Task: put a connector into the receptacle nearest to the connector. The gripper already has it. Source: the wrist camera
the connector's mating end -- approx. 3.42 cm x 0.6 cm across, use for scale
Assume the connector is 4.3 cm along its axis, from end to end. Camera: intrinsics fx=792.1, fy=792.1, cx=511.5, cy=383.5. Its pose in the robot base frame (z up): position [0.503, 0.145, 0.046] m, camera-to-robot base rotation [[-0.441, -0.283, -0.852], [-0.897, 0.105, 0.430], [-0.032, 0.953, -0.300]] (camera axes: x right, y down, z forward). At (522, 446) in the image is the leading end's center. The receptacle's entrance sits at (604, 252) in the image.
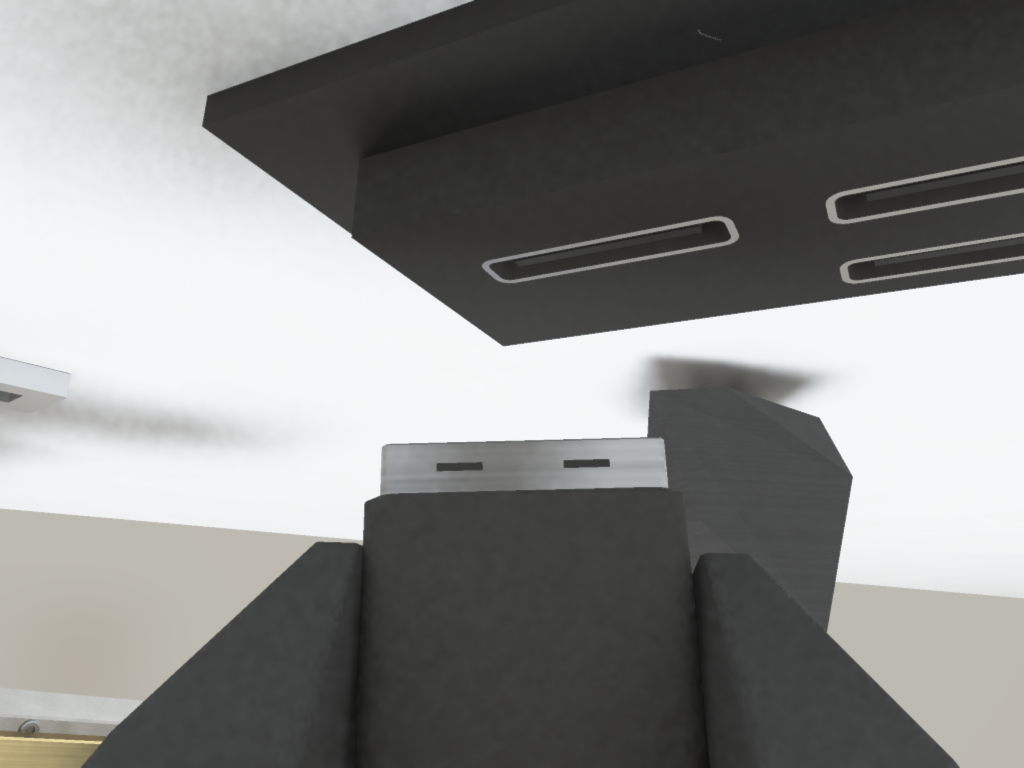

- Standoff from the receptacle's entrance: 30 mm

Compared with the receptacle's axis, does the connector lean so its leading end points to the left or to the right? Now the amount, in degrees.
3° left
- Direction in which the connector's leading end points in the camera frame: [-0.02, -0.94, 0.33]
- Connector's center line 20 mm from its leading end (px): (527, 614)

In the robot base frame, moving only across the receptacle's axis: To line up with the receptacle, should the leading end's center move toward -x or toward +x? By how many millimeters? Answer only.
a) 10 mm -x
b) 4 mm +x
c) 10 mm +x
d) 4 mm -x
a

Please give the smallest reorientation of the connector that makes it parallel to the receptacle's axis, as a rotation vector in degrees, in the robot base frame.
[-4, 0, 0]

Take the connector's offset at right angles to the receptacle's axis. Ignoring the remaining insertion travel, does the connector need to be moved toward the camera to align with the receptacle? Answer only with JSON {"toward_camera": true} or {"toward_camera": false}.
{"toward_camera": false}

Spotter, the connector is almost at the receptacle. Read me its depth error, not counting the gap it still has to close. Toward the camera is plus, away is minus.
+6 mm
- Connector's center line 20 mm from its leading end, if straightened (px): (517, 614)

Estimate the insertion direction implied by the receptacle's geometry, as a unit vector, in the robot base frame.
[0.00, 0.00, -1.00]
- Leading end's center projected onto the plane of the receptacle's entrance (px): (528, 230)

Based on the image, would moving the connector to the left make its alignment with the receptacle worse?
Yes
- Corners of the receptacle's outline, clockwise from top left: (485, 264), (723, 218), (733, 240), (505, 281)

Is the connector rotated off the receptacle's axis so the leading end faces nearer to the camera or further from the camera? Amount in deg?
1° further

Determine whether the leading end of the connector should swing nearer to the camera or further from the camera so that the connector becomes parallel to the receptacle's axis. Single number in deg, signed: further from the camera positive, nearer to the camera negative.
-1

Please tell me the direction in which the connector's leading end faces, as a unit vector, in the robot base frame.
[0.00, 0.06, -1.00]

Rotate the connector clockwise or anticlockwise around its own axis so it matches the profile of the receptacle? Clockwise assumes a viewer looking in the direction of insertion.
Anticlockwise
